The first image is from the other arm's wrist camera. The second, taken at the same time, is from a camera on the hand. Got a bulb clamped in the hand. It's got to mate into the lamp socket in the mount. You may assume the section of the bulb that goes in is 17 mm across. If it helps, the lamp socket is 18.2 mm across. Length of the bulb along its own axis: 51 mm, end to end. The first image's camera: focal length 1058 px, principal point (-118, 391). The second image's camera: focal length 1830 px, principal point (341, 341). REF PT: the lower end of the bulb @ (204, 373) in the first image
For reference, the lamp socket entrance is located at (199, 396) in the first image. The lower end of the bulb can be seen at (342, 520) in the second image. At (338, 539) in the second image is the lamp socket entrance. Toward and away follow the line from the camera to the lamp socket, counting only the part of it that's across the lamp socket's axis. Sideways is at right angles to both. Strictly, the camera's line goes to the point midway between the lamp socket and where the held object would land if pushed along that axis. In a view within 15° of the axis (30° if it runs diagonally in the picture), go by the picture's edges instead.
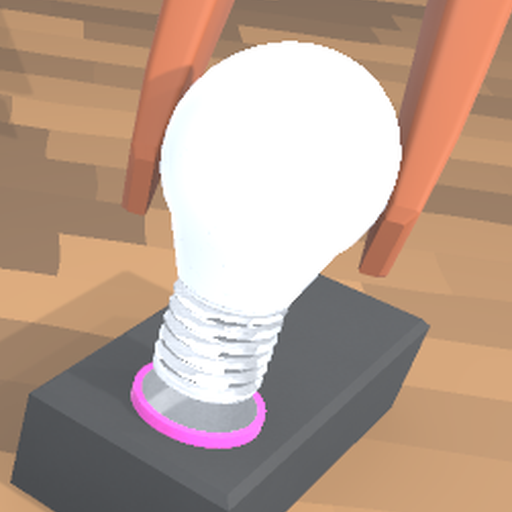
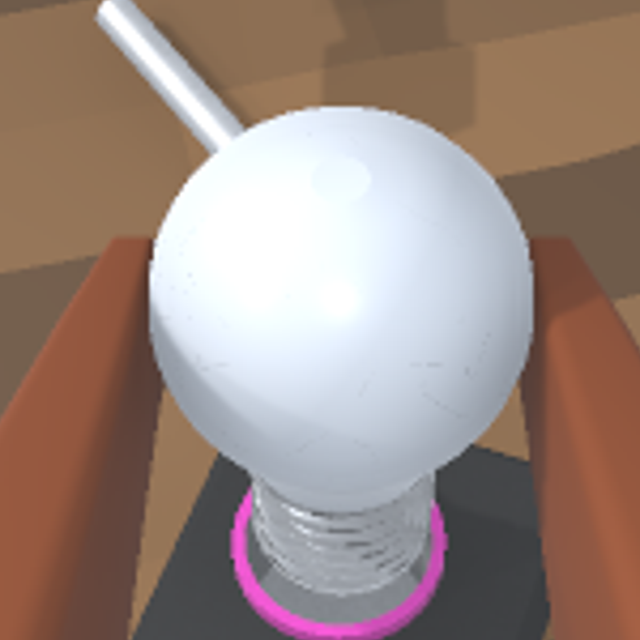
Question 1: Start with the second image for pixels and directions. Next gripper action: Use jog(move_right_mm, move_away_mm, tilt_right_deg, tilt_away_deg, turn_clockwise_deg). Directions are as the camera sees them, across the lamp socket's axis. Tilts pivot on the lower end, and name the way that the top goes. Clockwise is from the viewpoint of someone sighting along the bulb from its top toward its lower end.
jog(-0.3, 0.2, 0, 0, 0)

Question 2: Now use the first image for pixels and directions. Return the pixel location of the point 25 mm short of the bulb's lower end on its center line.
(252, 231)

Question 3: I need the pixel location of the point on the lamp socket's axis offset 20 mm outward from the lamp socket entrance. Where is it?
(235, 288)

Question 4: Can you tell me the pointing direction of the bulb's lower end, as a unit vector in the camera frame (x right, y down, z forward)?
[-0.09, 0.80, 0.60]

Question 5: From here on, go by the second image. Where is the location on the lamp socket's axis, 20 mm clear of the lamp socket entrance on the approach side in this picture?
(338, 431)

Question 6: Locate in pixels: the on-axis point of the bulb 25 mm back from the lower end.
(341, 377)

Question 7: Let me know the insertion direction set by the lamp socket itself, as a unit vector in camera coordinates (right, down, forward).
[0.00, 0.56, 0.83]

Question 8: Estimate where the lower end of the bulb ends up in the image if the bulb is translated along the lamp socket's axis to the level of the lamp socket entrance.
(342, 541)

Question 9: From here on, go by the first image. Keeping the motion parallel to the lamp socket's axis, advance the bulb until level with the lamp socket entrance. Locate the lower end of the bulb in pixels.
(197, 394)
